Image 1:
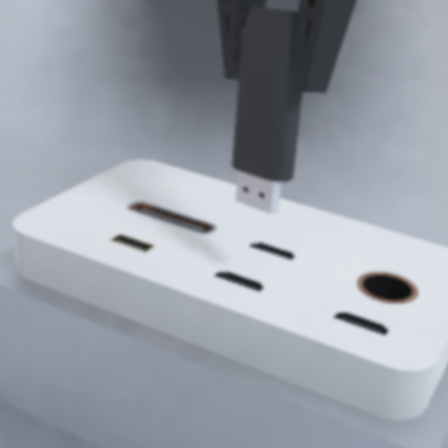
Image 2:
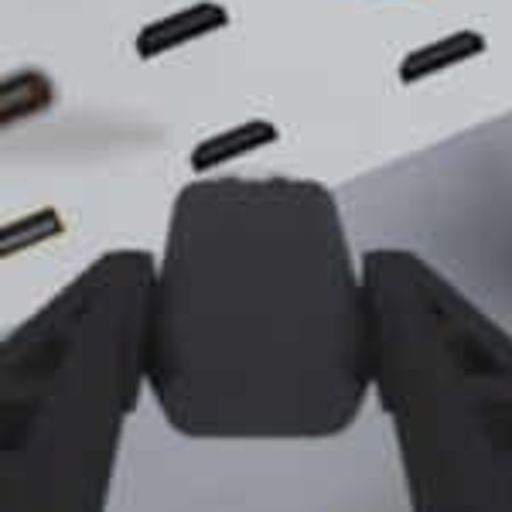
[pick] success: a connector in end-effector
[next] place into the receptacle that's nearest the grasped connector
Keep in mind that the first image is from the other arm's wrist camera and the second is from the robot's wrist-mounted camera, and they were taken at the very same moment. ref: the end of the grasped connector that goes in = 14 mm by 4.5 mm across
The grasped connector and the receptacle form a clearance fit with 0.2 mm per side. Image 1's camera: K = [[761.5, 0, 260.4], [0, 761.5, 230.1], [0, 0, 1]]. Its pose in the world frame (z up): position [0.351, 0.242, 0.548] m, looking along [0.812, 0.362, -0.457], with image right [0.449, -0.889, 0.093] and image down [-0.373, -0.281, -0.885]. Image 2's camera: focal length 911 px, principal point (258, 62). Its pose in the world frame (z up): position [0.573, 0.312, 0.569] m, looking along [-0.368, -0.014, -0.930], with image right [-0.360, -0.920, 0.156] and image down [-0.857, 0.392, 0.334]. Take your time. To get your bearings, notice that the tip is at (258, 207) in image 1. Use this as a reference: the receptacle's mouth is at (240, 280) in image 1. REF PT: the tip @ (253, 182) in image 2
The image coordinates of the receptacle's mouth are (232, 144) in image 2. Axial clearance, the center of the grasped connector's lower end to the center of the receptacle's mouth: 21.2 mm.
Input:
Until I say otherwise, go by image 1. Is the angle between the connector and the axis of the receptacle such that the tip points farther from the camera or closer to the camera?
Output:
closer
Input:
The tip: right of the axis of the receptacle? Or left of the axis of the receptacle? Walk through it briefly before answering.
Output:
Tip at (258, 207), receptacle at (240, 280)
Gap along the axis ≈ 21.2 mm
Pushed straight in, it lands at (251, 276)
Its miss has a component of 11.1 px right
Scale that way ≈ 3.65 px/mm
Offset = 11.1 / 3.65 = 3.0 mm
Answer: right
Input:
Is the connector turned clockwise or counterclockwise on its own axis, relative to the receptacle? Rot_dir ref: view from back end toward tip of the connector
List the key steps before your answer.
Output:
Across its tip, its midline runs from (252, 208) to (264, 206)
Matched to the receptacle, that would run from (254, 208) to (262, 205)
So it's rolled about 22° clockwise
Answer: clockwise
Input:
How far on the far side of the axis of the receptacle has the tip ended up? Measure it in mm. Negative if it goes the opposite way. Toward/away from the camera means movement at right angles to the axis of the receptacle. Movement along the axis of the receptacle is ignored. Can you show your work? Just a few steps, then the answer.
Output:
Image 1: tip at (258, 207), receptacle at (240, 280)
Image 2: tip at (253, 182), receptacle at (232, 144)
Let g be the gap along the axis, d the offset away from image 1's camera, and s the offset to the right in image 1
s ≈ 3.0 mm
In image 1 it looks 19.5 mm out along the axis: 0.86 g + 0.52 d = 19.5
In image 2 it looks 5.7 mm out along the axis: 0.44 g - 0.77 d - 0.47 s = 5.7
Solving: g = 21.0 mm, d = 2.8 mm
Answer: 2.8
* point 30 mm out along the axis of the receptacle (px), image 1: (249, 179)
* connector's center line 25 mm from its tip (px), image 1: (267, 112)
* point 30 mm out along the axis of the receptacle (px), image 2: (263, 243)
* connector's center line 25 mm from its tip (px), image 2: (256, 264)
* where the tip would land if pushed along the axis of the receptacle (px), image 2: (232, 119)
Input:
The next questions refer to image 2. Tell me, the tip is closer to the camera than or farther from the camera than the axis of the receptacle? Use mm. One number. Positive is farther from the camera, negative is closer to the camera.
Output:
-3.9
